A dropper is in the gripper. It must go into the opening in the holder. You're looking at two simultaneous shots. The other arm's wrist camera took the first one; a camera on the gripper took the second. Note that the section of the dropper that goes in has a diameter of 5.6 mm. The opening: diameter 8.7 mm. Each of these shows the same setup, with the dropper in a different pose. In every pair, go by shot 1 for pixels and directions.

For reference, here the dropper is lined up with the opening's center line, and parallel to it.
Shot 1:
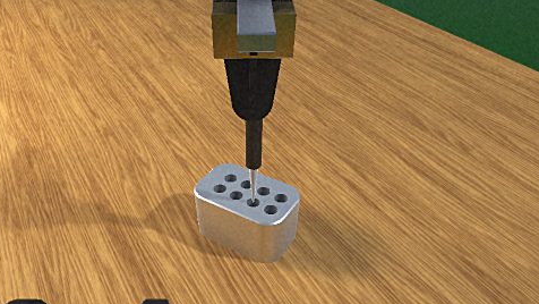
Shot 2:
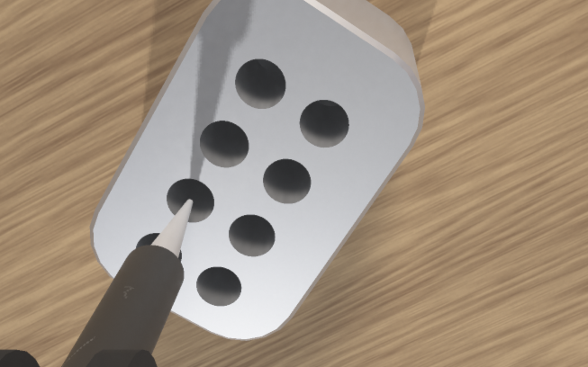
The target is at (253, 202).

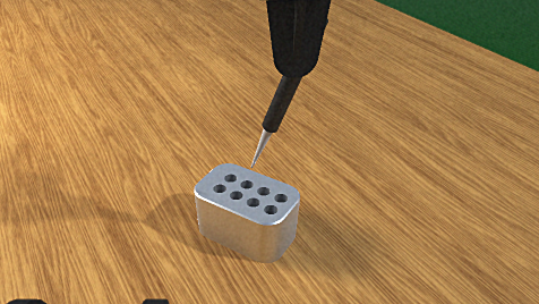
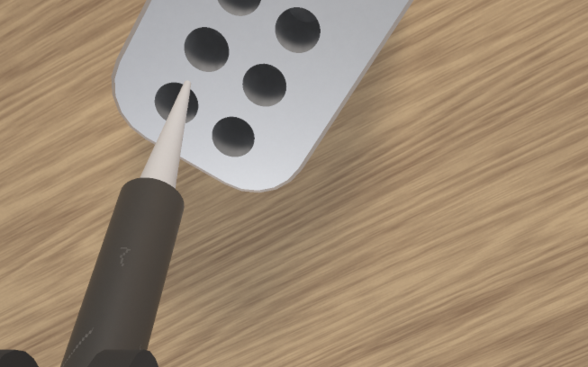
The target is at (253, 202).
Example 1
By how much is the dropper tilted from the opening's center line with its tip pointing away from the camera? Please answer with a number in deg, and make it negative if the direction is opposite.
2

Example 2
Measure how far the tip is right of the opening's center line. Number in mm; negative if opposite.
-1
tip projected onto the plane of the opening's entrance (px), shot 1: (251, 201)
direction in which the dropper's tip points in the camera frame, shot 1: [-0.33, 0.60, 0.73]
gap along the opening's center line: 26 mm

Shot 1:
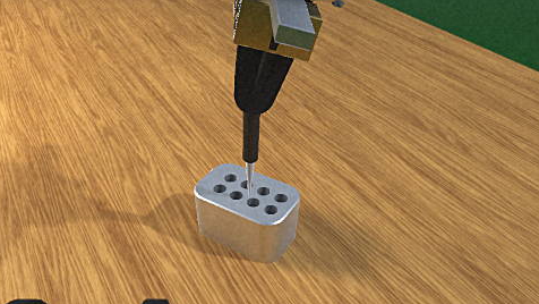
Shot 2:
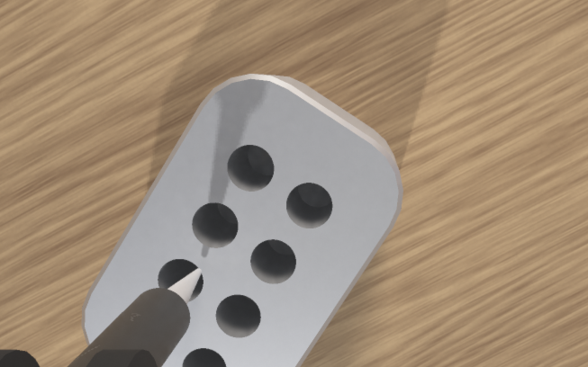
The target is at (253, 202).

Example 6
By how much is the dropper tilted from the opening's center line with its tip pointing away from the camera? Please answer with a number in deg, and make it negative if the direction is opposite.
1

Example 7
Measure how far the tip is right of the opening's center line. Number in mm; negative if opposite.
-3
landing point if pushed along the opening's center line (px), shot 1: (249, 198)
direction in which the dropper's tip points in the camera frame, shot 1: [-0.02, 0.65, 0.76]
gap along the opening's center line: 2 mm

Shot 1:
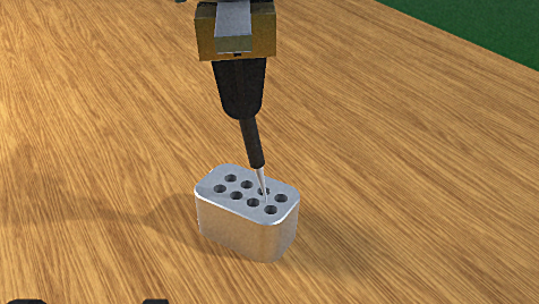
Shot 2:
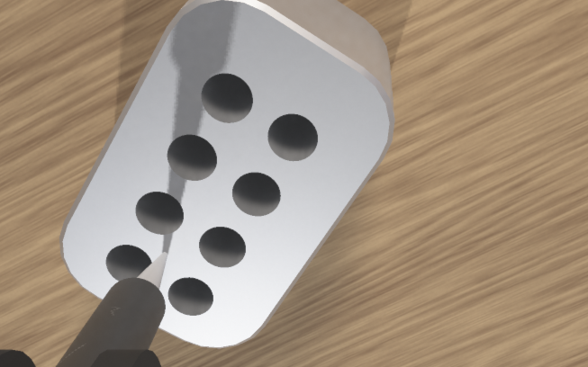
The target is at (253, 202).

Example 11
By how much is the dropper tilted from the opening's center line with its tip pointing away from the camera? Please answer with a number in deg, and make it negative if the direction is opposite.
-4

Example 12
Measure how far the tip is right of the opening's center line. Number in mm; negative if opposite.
8
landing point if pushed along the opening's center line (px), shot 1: (266, 202)
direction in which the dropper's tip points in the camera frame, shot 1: [0.22, 0.70, 0.68]
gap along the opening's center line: 0 mm

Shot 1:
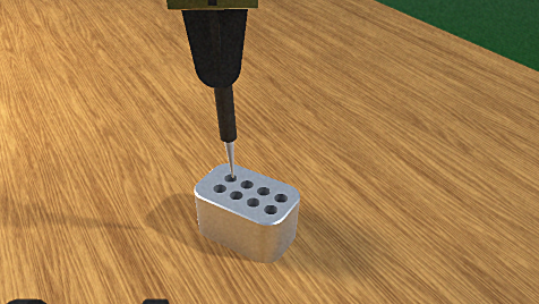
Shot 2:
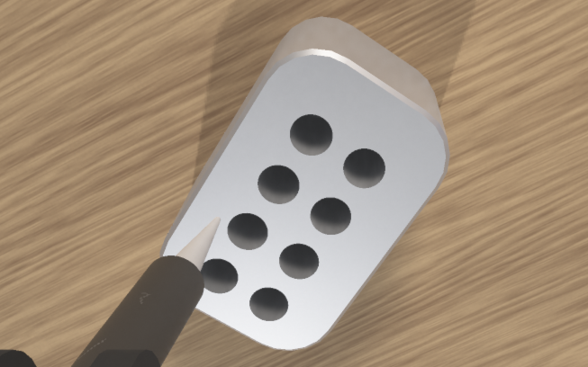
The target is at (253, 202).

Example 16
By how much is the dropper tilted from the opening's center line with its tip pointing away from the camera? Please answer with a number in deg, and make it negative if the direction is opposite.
4

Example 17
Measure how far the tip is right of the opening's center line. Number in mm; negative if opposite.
-12
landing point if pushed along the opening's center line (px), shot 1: (234, 204)
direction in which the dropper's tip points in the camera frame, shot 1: [0.06, 0.61, 0.79]
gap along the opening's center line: 21 mm

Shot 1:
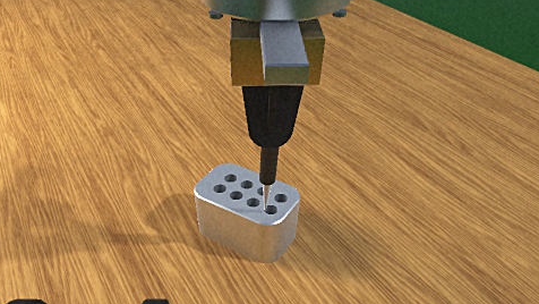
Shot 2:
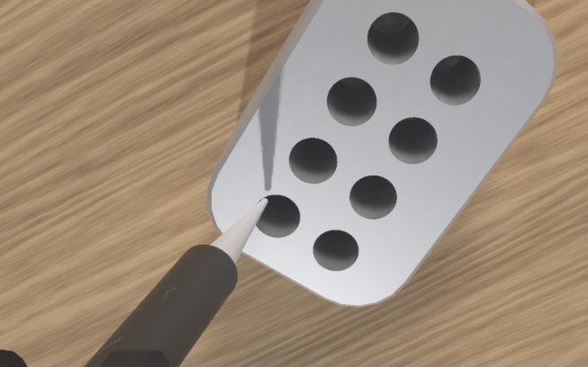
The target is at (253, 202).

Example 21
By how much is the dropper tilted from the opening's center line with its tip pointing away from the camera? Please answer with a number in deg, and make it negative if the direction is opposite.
11

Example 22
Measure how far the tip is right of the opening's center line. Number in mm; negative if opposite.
7
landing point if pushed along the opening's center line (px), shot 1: (264, 211)
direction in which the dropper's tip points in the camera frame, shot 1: [-0.01, 0.50, 0.86]
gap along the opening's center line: 2 mm
